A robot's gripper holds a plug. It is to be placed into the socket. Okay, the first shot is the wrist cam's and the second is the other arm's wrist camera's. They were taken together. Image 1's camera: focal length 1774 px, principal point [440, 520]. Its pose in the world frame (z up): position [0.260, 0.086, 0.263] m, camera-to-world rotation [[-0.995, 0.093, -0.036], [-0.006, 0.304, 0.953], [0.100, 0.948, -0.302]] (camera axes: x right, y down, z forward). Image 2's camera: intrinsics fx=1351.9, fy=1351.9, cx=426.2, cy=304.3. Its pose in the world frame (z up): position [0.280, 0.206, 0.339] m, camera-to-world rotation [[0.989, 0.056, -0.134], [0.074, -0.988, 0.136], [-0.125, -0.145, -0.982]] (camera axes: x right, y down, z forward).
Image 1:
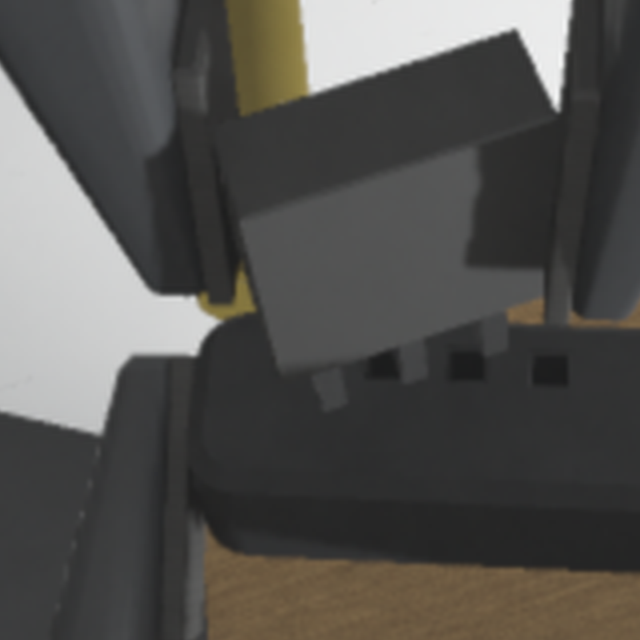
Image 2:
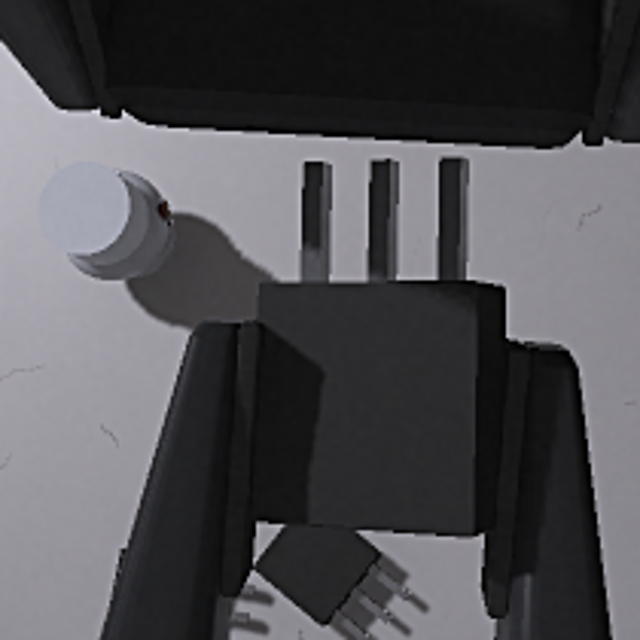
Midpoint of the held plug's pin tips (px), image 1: [411, 370]
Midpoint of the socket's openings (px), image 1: [467, 364]
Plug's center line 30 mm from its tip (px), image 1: [389, 189]
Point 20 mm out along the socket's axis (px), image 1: [468, 245]
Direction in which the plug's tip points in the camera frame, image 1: [0.04, 0.40, 0.92]
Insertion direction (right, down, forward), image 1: [0.01, 0.44, 0.90]
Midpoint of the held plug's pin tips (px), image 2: [384, 161]
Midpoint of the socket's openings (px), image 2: [339, 132]
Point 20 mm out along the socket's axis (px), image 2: [329, 315]
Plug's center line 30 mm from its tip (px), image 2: [378, 440]
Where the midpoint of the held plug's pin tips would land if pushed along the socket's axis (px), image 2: [386, 132]
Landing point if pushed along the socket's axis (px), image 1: [412, 386]

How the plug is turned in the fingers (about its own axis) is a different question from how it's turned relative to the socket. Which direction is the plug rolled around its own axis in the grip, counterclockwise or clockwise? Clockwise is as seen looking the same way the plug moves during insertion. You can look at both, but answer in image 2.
Counterclockwise

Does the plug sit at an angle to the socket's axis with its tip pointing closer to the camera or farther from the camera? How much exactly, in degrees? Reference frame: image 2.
Farther, 3°

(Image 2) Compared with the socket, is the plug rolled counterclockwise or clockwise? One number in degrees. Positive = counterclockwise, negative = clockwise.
23

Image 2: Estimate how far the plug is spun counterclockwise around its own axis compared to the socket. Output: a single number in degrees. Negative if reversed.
23

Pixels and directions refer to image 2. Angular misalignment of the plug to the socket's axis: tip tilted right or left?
Left

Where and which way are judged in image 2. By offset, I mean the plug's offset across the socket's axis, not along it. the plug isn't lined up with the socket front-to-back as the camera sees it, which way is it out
forward, toward the camera

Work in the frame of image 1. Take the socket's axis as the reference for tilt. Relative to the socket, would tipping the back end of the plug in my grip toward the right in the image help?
Yes
